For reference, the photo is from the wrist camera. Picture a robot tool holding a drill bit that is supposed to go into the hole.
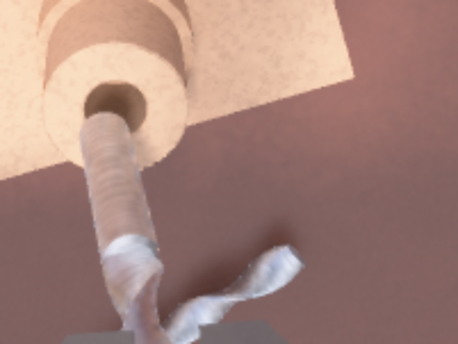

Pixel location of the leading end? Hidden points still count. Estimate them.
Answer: [103, 132]
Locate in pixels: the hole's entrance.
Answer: [115, 110]
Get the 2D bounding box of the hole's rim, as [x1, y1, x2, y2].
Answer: [83, 82, 147, 139]
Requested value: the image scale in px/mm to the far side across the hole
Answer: 5.7
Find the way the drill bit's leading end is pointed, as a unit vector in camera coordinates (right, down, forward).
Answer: [-0.16, -0.37, 0.91]
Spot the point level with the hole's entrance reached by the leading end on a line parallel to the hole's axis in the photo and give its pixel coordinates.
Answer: [103, 111]
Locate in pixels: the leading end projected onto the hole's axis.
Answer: [115, 131]
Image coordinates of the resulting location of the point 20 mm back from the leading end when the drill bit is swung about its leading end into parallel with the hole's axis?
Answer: [103, 201]
